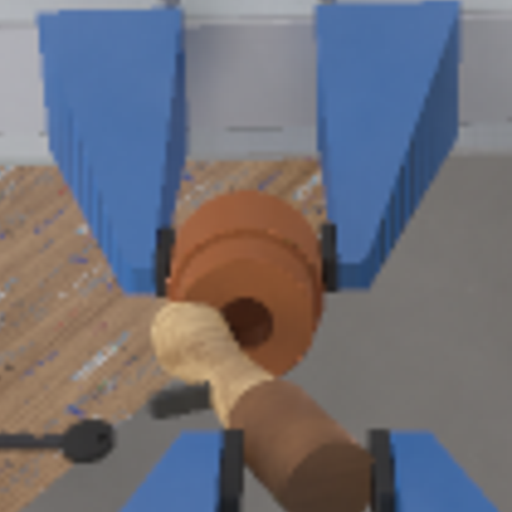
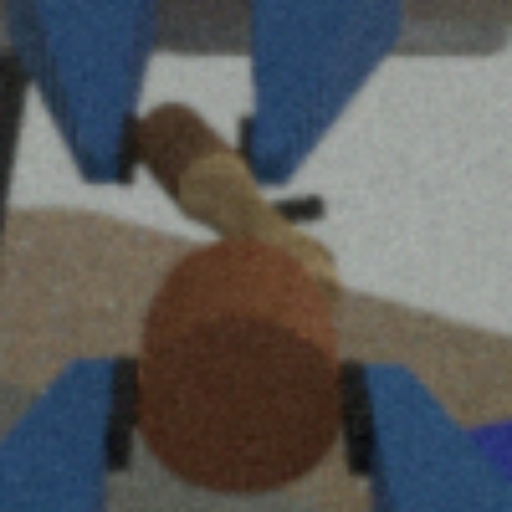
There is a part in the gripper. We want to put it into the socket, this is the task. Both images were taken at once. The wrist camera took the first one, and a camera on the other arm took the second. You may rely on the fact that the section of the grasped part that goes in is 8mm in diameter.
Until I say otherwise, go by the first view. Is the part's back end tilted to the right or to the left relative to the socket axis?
Right
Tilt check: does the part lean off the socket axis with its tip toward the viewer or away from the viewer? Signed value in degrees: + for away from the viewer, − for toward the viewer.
+4.6
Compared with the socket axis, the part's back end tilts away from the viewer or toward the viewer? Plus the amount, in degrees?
4.6 degrees toward
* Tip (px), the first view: (174, 323)
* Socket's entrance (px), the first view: (245, 323)
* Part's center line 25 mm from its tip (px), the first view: (238, 390)
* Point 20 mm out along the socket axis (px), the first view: (244, 387)
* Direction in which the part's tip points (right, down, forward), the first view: [-0.38, -0.37, 0.85]
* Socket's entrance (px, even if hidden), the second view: (238, 310)
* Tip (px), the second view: (319, 300)
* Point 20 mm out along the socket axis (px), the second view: (237, 243)
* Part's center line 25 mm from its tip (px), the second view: (242, 217)
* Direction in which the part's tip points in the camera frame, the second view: [0.37, 0.46, -0.81]
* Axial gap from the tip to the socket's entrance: 1 mm
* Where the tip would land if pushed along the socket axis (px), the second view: (320, 305)
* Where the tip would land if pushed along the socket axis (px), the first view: (175, 319)
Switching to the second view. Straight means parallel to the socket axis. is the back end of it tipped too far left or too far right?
left
